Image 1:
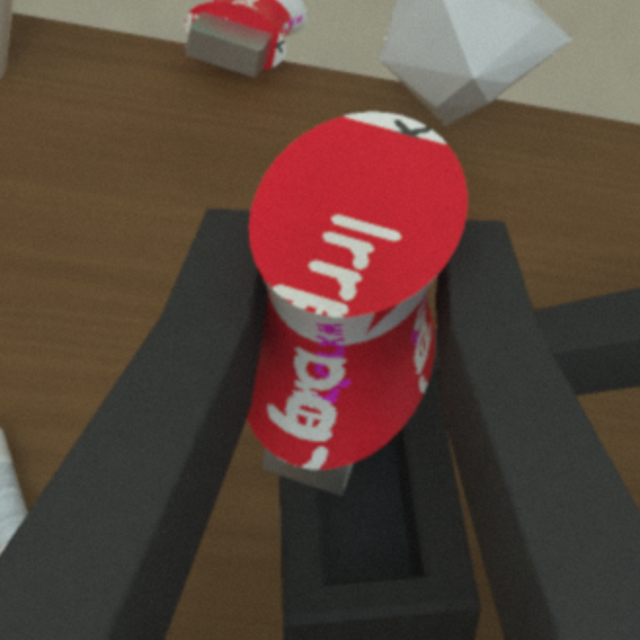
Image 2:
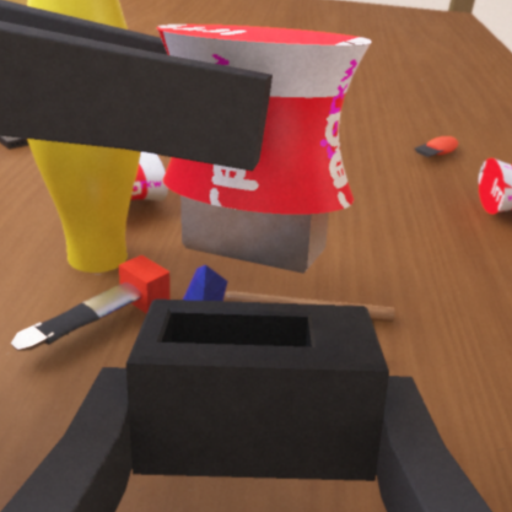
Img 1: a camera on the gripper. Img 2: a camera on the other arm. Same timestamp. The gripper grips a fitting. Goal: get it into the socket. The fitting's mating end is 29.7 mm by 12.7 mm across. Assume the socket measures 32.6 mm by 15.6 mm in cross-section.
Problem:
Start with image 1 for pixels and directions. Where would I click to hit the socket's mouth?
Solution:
[365, 481]
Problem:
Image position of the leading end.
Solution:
[332, 409]
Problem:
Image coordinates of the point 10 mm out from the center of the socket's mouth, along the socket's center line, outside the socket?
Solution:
[367, 446]
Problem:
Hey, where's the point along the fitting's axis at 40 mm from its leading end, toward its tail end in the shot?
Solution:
[358, 230]
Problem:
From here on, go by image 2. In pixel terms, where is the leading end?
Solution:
[253, 250]
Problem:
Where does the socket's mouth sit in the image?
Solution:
[238, 326]
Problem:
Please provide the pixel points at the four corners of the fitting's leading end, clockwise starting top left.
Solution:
[185, 248], [210, 230], [321, 252], [303, 273]
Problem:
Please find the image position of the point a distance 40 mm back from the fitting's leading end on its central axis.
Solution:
[259, 64]
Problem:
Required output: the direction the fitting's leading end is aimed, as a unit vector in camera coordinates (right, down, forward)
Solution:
[-0.04, 0.89, 0.45]
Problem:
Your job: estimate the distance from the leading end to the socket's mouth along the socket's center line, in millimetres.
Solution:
16.3 mm
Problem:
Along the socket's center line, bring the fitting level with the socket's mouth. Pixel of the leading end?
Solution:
[252, 315]
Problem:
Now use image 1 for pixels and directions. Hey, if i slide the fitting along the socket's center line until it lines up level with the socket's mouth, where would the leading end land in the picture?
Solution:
[330, 467]
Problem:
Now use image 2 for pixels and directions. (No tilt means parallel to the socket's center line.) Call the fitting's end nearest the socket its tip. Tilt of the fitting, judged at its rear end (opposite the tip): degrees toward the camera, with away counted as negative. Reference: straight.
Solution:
4.1°
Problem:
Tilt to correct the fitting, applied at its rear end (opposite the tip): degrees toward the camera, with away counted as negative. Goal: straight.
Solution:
-4.1°
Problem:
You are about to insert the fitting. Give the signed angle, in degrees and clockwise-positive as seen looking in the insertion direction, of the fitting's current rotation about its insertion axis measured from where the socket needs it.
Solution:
+22.3°
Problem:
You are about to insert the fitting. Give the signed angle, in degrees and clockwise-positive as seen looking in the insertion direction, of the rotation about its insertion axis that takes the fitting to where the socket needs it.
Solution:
-22.3°
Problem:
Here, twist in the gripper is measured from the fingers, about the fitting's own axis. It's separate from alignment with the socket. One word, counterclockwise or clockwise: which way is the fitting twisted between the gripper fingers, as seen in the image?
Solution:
clockwise
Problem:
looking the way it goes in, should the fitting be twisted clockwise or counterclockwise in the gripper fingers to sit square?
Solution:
counterclockwise
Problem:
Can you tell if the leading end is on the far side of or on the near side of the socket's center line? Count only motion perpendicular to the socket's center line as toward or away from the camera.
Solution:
Far side
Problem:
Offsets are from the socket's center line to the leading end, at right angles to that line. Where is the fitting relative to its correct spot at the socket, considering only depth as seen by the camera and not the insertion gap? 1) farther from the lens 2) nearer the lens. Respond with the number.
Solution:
1
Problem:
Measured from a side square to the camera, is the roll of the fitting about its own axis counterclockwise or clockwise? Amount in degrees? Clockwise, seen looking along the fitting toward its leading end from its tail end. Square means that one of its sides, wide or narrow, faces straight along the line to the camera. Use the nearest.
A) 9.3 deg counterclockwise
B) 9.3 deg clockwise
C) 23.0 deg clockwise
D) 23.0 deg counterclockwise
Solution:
C
